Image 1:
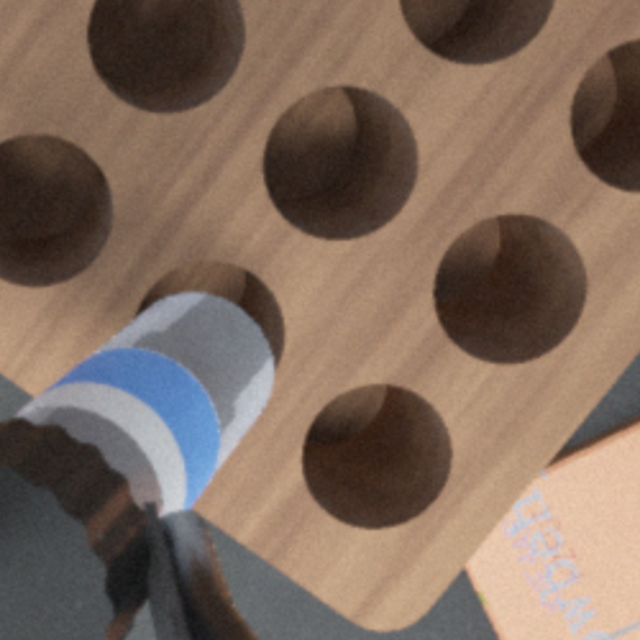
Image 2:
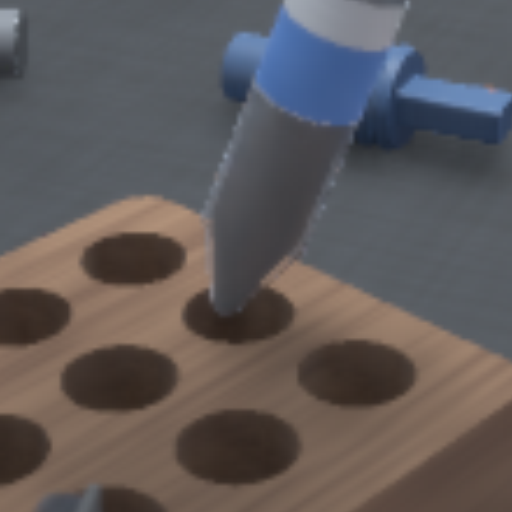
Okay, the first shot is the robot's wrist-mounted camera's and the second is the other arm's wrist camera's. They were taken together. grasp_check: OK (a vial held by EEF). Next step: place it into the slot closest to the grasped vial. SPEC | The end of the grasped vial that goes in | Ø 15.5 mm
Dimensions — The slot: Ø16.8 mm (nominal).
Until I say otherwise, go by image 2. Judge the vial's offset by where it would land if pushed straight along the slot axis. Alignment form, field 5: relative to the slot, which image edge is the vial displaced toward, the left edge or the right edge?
Left edge
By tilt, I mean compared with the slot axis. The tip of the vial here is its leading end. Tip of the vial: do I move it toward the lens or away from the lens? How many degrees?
Toward the lens, 2°
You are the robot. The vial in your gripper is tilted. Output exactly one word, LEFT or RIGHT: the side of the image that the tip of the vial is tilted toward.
LEFT
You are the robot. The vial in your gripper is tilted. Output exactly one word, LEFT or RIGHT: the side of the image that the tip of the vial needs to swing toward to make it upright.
RIGHT
